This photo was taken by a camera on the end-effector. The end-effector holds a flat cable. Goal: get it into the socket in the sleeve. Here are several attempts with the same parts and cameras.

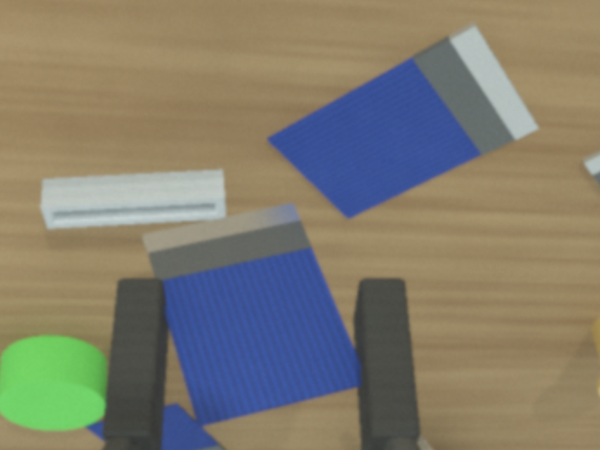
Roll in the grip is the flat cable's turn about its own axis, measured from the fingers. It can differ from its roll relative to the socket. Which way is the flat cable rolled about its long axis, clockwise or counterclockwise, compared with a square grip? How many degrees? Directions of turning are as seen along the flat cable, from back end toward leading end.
Clockwise, 2°
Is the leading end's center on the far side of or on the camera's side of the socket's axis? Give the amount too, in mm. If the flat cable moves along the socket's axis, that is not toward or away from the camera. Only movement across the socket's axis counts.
Camera's side, 1.5 mm
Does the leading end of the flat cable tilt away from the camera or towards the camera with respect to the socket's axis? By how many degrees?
Away, 2°
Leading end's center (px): (219, 220)
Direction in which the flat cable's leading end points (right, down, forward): [-0.29, -0.81, 0.51]

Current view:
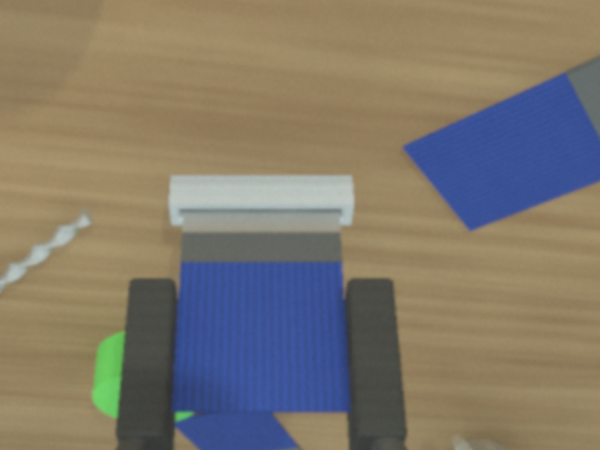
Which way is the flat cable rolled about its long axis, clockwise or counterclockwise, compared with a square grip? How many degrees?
0°
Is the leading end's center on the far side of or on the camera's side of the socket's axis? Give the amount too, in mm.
0.0 mm
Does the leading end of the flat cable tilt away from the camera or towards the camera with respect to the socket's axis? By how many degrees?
0°
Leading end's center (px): (261, 215)
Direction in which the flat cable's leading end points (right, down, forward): [0.00, -0.86, 0.51]

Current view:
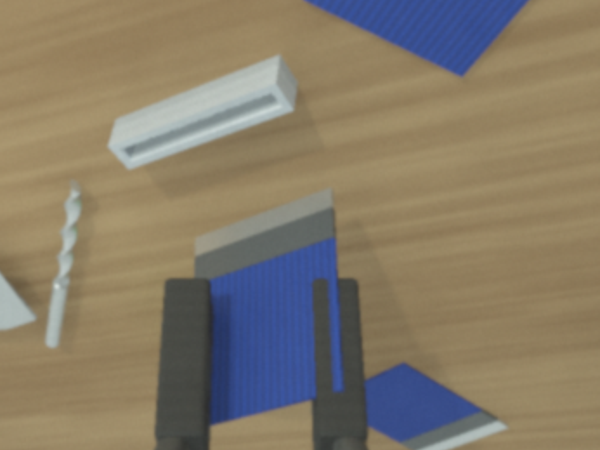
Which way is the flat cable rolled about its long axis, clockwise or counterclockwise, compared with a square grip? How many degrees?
Counterclockwise, 30°
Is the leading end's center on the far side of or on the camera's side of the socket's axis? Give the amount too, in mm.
Far side, 15.4 mm
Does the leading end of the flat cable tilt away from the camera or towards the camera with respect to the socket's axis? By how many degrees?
Towards, 1°
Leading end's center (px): (262, 215)
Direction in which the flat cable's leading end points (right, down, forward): [0.00, -0.86, 0.51]

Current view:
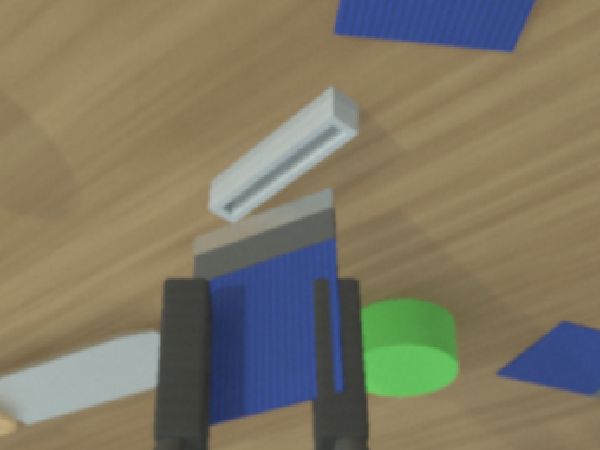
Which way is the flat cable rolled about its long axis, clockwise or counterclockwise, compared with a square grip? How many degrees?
Counterclockwise, 30°
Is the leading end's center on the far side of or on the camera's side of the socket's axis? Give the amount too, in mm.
Far side, 6.8 mm
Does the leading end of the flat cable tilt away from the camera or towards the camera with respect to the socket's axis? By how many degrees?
Away, 1°
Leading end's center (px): (262, 215)
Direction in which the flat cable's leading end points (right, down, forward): [0.00, -0.86, 0.51]

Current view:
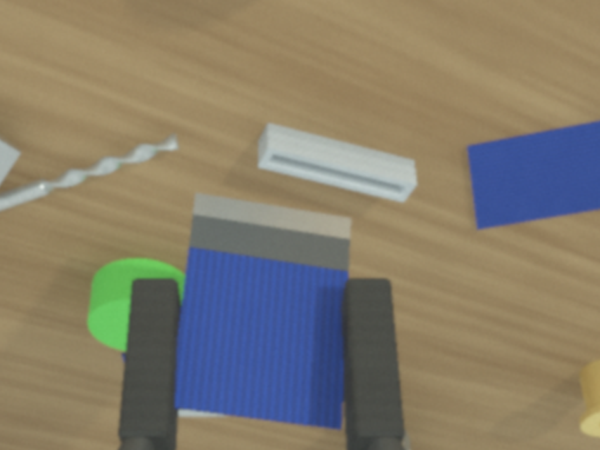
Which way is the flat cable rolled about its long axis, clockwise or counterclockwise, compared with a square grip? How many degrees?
Clockwise, 10°
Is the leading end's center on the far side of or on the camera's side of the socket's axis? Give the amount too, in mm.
Camera's side, 15.4 mm
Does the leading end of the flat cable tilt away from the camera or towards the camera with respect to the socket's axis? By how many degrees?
Towards, 8°
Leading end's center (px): (273, 207)
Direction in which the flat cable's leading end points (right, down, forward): [0.08, -0.92, 0.39]

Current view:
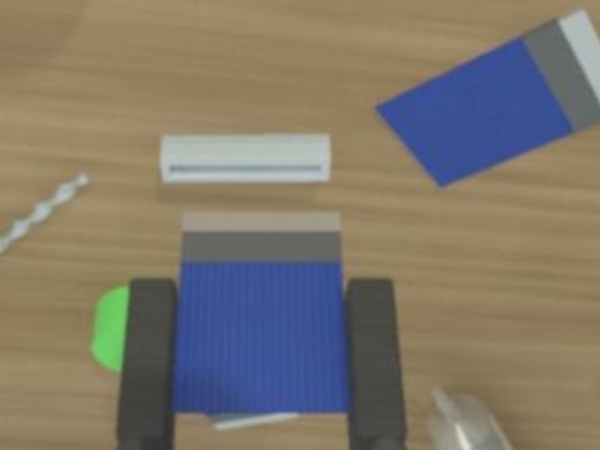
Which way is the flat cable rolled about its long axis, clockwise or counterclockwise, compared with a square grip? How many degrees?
0°
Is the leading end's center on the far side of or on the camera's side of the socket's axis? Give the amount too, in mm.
Camera's side, 6.6 mm
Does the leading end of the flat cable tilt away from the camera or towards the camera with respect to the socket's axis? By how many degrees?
0°
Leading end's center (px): (261, 214)
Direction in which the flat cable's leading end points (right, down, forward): [0.00, -0.87, 0.50]

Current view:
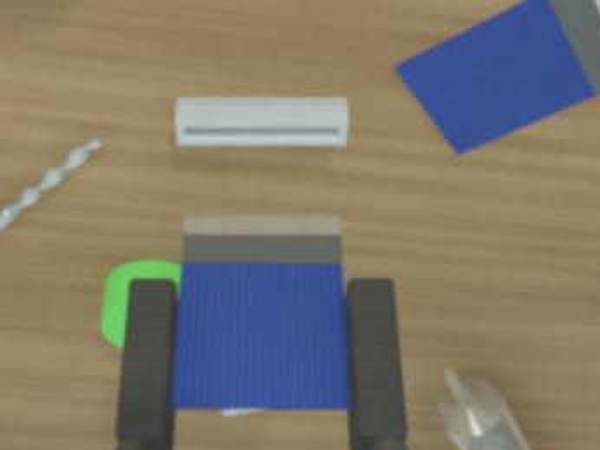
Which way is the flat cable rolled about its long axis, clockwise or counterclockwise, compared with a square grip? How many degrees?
0°
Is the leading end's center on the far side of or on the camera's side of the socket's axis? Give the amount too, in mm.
Far side, 0.3 mm
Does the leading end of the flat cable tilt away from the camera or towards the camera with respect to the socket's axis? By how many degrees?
Away, 3°
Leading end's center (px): (262, 218)
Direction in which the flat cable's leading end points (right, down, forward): [0.01, -0.83, 0.55]
